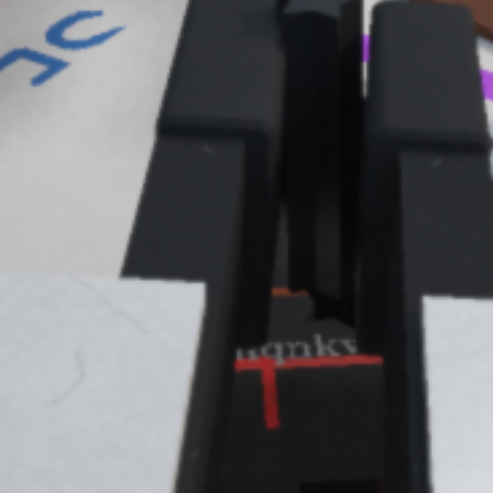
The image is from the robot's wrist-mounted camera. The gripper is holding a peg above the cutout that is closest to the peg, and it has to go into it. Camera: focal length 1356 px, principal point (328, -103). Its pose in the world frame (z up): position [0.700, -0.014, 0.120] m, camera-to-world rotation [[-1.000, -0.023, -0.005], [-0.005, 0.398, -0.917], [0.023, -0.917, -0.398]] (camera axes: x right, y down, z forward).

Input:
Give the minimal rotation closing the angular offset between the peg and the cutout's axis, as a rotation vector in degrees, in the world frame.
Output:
[0, -2, 0]
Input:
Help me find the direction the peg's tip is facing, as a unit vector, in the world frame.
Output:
[-0.03, 0.01, -1.00]
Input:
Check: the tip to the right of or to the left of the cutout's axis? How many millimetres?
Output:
2 mm left
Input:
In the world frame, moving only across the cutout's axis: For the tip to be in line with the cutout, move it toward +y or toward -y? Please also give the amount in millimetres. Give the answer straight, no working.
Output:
8 mm -y
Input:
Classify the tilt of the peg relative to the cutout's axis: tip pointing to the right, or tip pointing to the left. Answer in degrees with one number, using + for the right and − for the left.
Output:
2
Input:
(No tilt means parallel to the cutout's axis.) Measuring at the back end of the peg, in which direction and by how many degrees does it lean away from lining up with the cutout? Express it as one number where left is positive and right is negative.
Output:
+2°
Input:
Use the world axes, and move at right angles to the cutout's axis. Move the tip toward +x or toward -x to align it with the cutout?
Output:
-x
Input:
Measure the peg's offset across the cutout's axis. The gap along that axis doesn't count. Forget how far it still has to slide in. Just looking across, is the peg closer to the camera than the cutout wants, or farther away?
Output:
closer
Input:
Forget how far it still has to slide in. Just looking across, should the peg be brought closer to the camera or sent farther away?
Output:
farther away
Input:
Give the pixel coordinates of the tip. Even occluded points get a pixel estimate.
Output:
(320, 274)
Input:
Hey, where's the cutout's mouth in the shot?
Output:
(340, 298)
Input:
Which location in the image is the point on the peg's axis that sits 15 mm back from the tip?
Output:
(318, 139)
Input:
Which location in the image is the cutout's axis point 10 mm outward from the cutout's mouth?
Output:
(342, 218)
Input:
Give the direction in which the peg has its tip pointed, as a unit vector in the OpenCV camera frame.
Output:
[0.01, 0.92, 0.39]
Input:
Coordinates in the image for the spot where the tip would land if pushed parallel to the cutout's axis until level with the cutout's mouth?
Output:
(318, 351)
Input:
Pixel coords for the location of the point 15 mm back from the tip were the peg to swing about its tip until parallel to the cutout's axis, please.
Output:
(324, 140)
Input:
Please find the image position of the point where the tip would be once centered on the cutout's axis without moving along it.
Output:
(342, 223)
